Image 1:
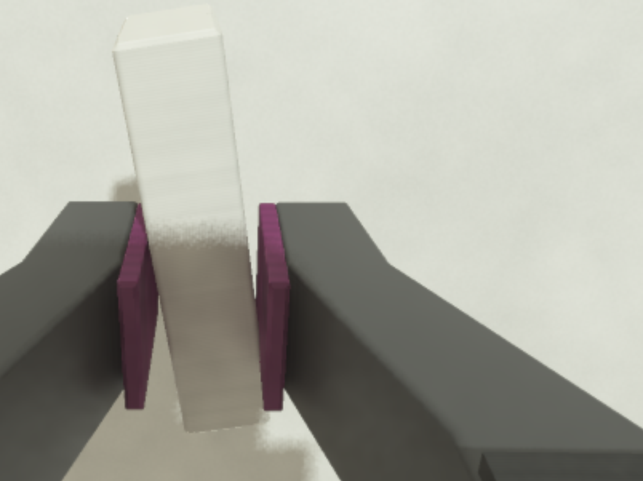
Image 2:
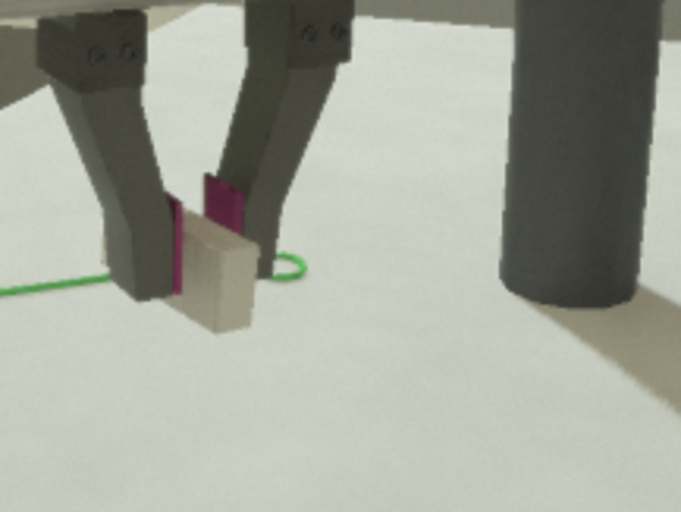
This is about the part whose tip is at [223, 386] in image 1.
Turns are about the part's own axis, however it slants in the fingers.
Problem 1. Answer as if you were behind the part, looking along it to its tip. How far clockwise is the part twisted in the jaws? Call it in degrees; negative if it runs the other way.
-3

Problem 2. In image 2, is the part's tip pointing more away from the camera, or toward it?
toward
